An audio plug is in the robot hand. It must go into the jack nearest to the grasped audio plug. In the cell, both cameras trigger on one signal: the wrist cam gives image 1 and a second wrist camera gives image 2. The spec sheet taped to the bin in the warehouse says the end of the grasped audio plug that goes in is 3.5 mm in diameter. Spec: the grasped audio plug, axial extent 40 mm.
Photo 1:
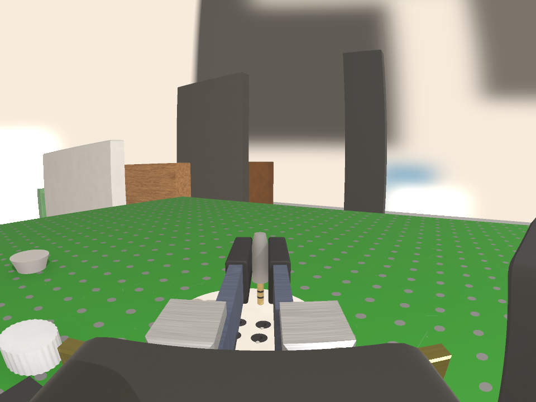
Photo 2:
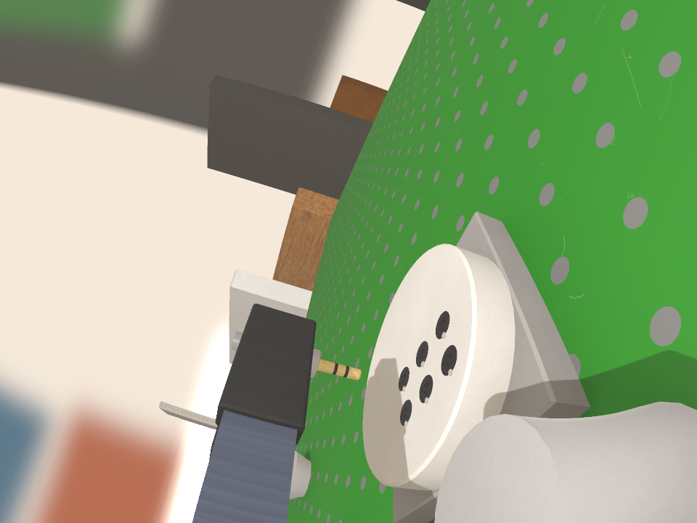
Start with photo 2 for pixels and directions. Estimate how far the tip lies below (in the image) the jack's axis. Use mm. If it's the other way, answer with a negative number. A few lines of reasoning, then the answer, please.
Tip at [360, 375], jack at [425, 388]
Gap along the axis ≈ 23.4 mm
Pushed straight in, it lands at [428, 390]
Its miss has a component of 1.2 px toward the bottom of the picture
Scale that way ≈ 3.04 px/mm
Offset = 1.2 / 3.04 = 0.4 mm
Final answer: 0.4
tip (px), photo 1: [260, 304]
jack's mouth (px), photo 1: [259, 337]
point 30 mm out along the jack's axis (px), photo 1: [258, 291]
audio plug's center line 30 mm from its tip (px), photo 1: [260, 251]
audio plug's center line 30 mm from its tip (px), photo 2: [264, 349]
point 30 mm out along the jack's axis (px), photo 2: [338, 368]
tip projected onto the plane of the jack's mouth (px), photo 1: [261, 339]
